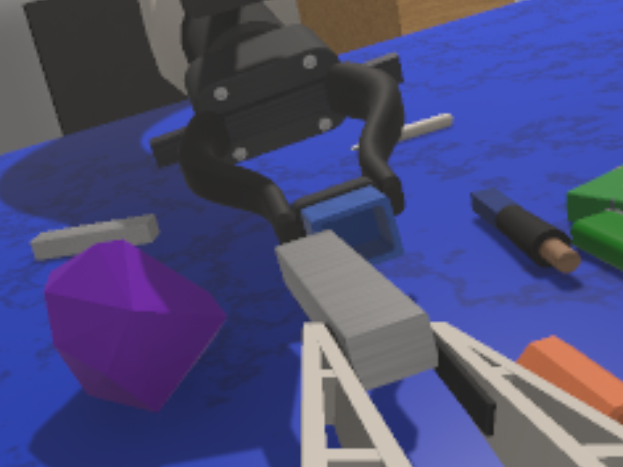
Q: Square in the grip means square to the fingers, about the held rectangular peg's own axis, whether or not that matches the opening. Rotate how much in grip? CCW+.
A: -17°
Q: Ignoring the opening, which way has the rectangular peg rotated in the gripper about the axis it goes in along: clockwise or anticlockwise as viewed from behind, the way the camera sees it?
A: anticlockwise
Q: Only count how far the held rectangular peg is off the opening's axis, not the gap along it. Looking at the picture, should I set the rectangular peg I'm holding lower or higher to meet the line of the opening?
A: higher
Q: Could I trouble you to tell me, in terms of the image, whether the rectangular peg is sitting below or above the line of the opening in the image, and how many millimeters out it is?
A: Below, 4.7 mm
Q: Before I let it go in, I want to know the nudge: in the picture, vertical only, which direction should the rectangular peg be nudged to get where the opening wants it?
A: Up
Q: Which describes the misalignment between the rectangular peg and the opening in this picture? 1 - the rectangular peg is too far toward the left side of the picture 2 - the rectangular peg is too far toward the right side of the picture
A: 1
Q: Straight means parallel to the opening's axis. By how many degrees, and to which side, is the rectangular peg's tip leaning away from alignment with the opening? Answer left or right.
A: 3 degrees, left
